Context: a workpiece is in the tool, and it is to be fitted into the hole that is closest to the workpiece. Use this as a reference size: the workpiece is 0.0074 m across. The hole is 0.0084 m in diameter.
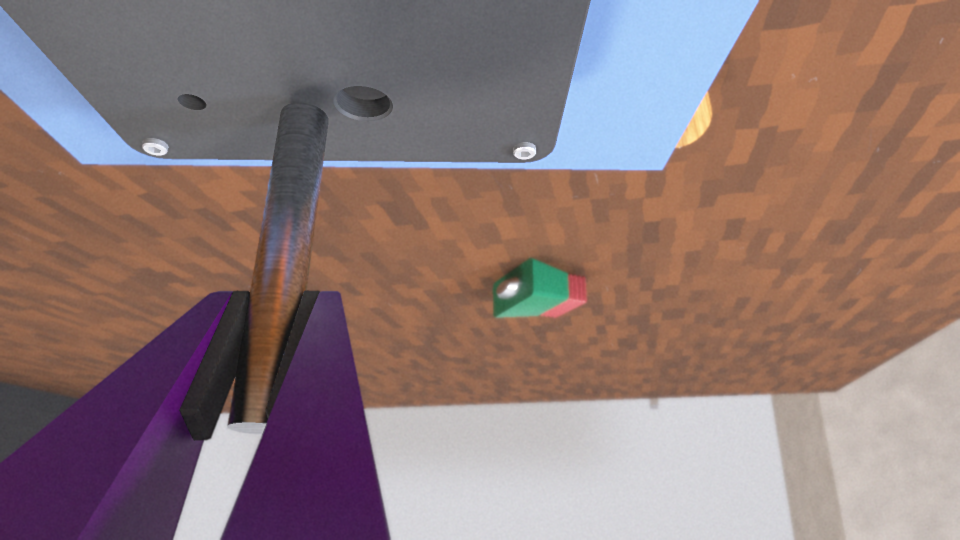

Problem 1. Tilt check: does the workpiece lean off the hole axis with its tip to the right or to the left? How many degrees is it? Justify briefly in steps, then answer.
Tip at (304, 117)
30 mm back along its center line: (278, 292)
If it were straight, that would be at (283, 299)
The difference has a component of 5.1 px to the left
At about 7.52 px/mm, that's 5.1 / 7.52 = 0.7 mm
Its rear end leans asin(0.7 / 30) = 1° that way, so its tip points to the right
Answer: right, 1 deg

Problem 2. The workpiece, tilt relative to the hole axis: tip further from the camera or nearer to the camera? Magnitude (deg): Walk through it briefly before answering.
Tip at (304, 117)
30 mm back along its center line: (278, 292)
If it were straight, that would be at (283, 299)
The difference has a component of 5.2 px nearer to the camera
At about 2.22 px/mm, that's 5.2 / 2.22 = 2.3 mm
Its rear end leans asin(2.3 / 30) = 4° that way, so its tip points further from the camera
Answer: further, 4 deg

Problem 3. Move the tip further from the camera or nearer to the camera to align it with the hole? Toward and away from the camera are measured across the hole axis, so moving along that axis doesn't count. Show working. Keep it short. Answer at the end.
Tip at (304, 117), hole at (363, 104)
Gap along the axis ≈ 2.5 mm
Pushed straight in, it lands at (306, 104)
Its miss has a component of 8.9 px further from the camera
Scale that way ≈ 3.66 px/mm
Offset = 8.9 / 3.66 = 2.4 mm
Answer: nearer

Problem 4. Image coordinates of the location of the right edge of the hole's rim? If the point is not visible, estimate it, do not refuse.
(389, 108)

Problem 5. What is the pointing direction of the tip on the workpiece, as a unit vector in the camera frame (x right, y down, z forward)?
[0.00, -0.90, 0.43]

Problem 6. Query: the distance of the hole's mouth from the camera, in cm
10.7 cm
